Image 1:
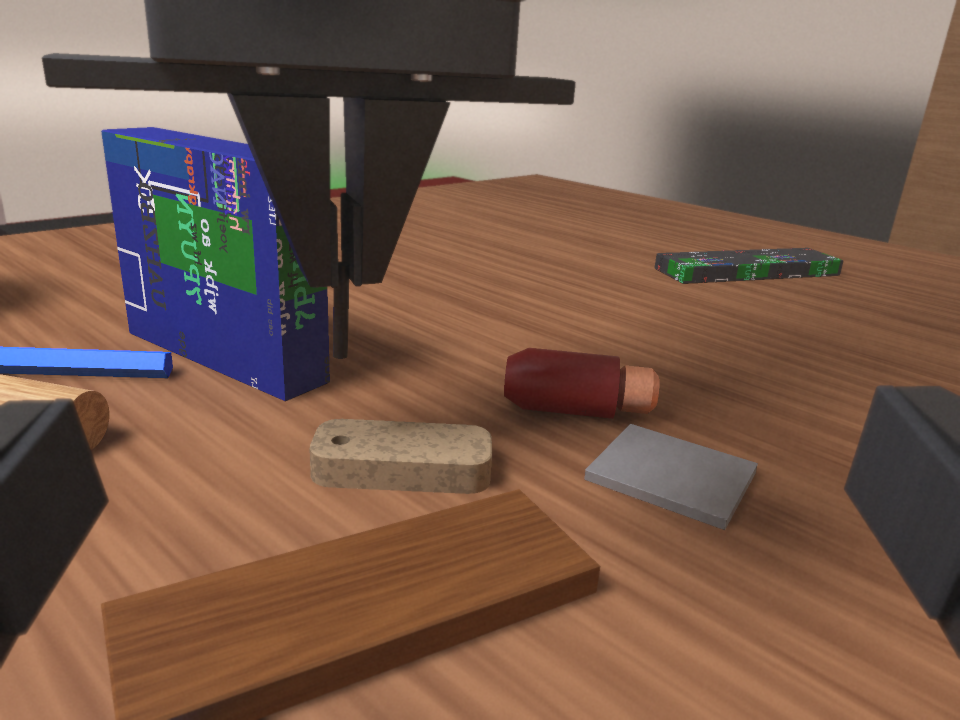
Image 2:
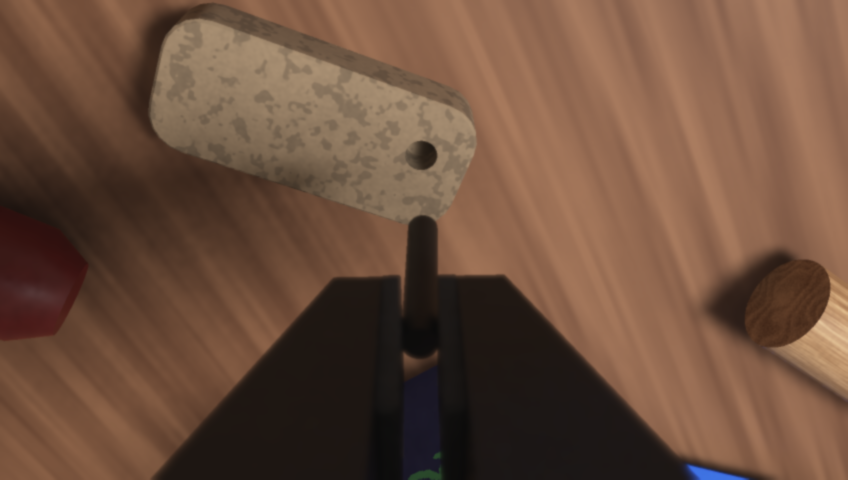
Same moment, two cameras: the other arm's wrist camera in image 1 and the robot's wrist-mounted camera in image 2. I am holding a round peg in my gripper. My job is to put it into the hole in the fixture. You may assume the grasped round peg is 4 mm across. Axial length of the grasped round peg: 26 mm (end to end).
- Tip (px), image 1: (340, 355)
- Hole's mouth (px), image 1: (340, 440)
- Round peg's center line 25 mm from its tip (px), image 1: (341, 267)
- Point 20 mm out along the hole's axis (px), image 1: (339, 377)
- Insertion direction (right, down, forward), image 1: [-0.06, 0.92, 0.39]
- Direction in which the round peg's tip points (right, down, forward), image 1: [-0.09, 0.91, 0.41]
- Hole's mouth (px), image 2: (421, 155)
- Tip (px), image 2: (422, 228)
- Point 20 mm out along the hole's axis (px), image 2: (422, 214)
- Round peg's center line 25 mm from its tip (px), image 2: (419, 337)
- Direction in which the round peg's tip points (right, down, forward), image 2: [0.01, -0.48, 0.88]
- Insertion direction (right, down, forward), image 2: [-0.01, -0.51, 0.86]
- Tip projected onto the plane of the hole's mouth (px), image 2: (421, 145)
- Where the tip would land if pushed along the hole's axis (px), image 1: (342, 443)

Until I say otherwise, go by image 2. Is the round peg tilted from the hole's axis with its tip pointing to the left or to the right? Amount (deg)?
Right, 1 degree

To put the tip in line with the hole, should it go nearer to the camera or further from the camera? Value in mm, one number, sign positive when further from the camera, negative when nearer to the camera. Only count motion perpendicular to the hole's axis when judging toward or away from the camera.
+1.9

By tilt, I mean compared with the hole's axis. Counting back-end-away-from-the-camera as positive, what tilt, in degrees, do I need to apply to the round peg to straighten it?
2 degrees

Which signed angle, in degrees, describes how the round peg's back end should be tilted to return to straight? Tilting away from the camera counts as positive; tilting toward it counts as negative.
+2°
